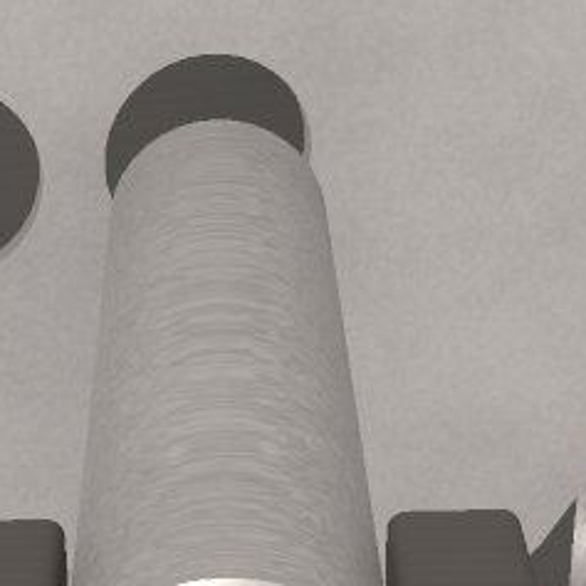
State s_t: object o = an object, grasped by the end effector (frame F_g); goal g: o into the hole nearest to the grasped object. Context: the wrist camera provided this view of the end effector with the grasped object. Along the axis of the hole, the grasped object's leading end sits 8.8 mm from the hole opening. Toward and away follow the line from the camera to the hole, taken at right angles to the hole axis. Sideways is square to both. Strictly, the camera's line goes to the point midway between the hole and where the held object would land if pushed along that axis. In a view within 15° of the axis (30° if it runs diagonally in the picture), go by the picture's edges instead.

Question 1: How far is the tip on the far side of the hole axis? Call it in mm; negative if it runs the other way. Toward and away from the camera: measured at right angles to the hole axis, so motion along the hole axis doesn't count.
2
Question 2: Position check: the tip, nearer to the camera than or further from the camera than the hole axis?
further
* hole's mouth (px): (208, 156)
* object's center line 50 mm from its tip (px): (223, 457)
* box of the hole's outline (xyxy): [105, 53, 310, 254]
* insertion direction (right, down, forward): [-0.13, -0.49, 0.86]
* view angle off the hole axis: 23 degrees
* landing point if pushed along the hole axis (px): (201, 185)
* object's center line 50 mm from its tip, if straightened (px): (342, 449)
